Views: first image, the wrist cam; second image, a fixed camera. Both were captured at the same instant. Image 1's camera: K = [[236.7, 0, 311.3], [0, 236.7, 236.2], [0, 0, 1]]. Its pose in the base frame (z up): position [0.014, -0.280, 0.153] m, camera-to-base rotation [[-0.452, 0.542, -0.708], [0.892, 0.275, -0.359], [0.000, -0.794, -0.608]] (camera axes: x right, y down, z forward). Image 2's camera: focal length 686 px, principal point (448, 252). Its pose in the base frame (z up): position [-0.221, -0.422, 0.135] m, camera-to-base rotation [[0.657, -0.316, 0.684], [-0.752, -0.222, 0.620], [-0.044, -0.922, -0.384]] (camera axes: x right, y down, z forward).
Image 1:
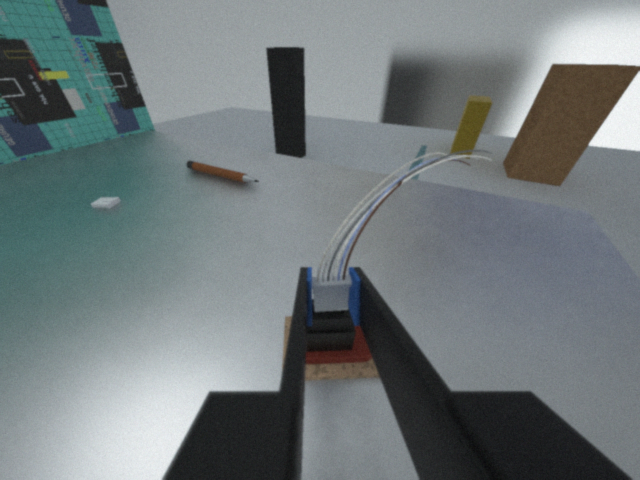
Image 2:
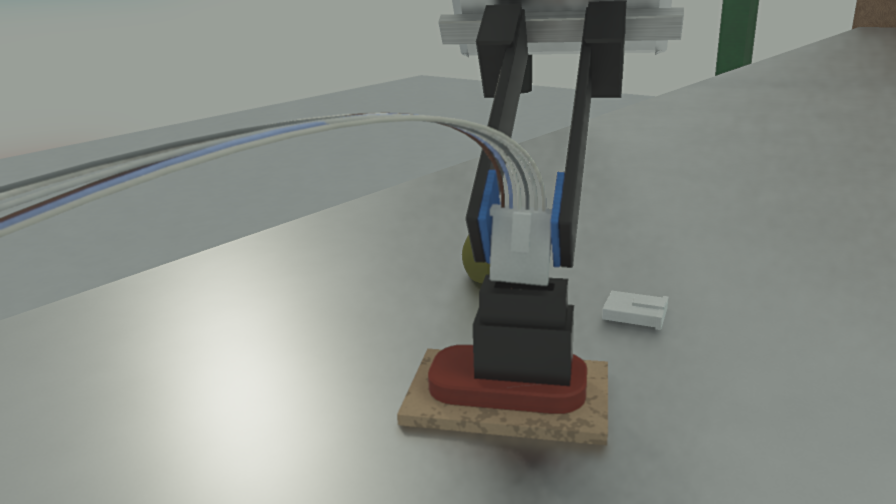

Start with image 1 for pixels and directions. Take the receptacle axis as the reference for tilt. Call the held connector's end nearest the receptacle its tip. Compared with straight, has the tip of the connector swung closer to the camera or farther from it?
farther
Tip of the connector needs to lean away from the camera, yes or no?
No
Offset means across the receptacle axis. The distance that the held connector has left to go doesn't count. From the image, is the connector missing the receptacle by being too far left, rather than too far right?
No
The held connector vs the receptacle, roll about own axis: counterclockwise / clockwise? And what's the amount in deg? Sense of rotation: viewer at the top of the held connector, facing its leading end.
0.0 degrees
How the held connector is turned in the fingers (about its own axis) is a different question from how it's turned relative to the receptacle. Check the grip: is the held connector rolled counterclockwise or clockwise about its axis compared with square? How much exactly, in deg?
counterclockwise, 2.2 degrees
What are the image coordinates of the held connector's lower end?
(330, 307)
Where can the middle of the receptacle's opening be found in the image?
(327, 308)
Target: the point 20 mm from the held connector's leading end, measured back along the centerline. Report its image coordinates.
(330, 284)
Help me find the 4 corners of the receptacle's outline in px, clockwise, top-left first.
(310, 304), (343, 303), (345, 312), (310, 313)
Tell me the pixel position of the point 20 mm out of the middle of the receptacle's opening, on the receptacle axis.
(329, 284)
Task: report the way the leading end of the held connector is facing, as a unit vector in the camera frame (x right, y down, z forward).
[0.05, 0.75, 0.65]
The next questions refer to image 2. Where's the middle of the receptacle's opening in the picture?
(524, 285)
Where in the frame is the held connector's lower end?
(519, 280)
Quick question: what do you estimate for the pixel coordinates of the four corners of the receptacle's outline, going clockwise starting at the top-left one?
(496, 280), (555, 283), (553, 291), (493, 287)
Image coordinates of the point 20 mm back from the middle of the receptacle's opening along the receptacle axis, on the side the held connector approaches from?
(524, 225)
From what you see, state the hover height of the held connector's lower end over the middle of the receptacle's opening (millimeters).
1.6 mm
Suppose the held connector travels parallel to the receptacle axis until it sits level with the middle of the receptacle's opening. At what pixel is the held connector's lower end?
(519, 284)
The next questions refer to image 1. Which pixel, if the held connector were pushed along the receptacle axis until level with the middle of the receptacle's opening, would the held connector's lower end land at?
(330, 308)
